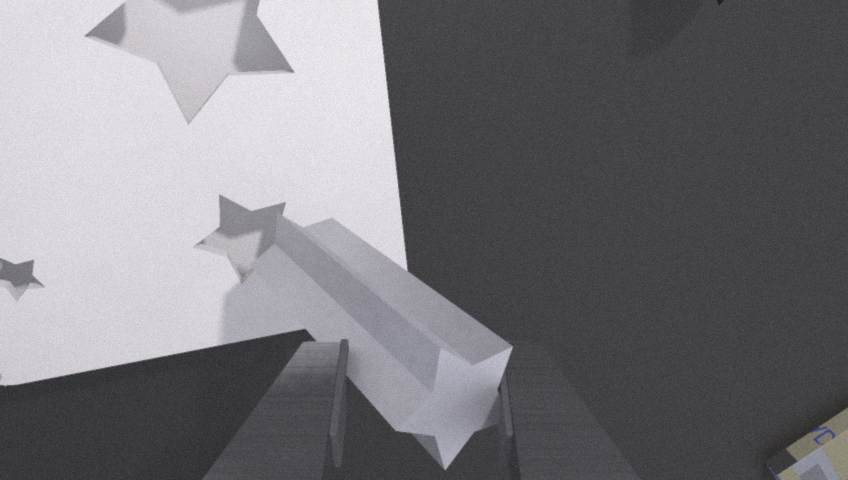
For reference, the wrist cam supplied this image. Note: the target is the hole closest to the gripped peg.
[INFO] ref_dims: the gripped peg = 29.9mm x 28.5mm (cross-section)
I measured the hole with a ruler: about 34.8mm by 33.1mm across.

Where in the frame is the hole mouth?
[247, 237]
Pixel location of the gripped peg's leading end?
[297, 253]
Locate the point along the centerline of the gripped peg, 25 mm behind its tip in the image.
[328, 281]
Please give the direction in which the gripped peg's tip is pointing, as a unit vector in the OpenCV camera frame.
[-0.50, -0.31, 0.80]
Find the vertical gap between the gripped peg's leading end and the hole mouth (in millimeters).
17.7
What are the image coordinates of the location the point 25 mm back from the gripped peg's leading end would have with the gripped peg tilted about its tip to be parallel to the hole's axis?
[302, 294]
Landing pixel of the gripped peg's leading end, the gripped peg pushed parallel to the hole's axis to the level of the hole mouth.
[295, 228]
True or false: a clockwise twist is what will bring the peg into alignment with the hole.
False
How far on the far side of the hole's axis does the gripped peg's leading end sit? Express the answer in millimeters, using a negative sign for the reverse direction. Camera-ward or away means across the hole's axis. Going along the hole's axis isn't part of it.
-2.7
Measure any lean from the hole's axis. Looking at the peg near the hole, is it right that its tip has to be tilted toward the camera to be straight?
Yes
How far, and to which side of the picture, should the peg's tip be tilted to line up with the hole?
18° to the right
